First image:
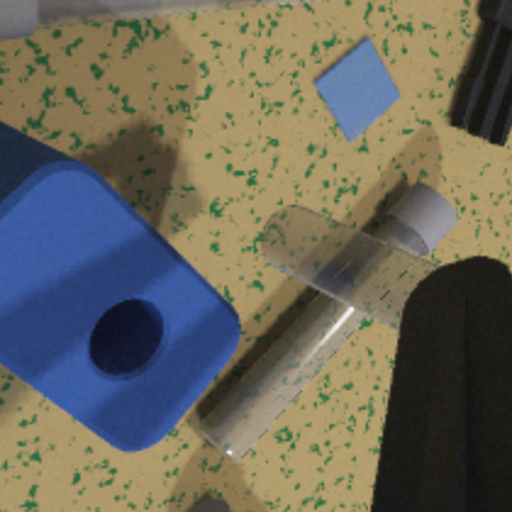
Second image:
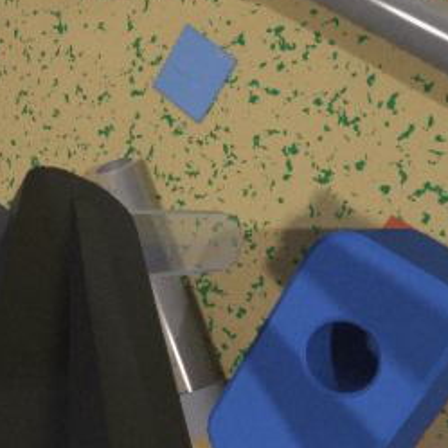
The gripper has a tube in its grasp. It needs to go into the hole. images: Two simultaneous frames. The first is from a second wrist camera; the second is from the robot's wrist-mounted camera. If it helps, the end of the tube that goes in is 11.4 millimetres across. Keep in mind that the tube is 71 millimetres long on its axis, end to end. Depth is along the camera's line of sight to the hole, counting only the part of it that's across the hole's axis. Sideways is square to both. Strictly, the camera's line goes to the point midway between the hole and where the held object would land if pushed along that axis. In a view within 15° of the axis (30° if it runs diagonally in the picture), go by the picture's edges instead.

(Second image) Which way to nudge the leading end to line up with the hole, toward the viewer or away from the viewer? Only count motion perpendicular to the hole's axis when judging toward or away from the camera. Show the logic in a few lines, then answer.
The second image: leading end at [216, 240], hole at [339, 357]
The first image: leading end at [285, 235], hole at [129, 338]
Let g be the gap along the axis, d the offset away from the second image's camera, and s the offset downward in the second image
s ≈ -24.5 mm
In the second image it looks 11.4 mm out along the axis: 0.38 g + 0.9 d + 0.2 s = 11.4
In the first image it looks 10.0 mm out along the axis: 0.58 g - 0.52 d - 0.62 s = 10.0
Solving: g = 5.3 mm, d = 15.9 mm
So: toward
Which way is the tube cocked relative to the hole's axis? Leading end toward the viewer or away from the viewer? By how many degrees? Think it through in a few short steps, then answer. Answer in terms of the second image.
Leading end at [216, 240]
20 mm back along its center line: [157, 243]
If it were straight, that would be at [157, 243]
The difference has a component of 0.0 px away from the viewer
At about 5.13 px/mm, that's 0.0 / 5.13 = 0.0 mm
Its tail end leans asin(0.0 / 20) = 0° that way
So: 0°
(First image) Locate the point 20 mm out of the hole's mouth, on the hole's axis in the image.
[195, 384]
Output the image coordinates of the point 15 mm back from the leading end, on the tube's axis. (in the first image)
[339, 260]
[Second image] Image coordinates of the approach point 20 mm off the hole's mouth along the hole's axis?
[291, 375]
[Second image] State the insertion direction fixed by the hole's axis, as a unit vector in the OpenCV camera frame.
[0.66, -0.04, 0.75]
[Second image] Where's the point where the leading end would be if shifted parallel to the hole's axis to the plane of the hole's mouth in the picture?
[229, 240]
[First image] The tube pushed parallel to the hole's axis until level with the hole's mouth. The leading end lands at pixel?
[268, 227]
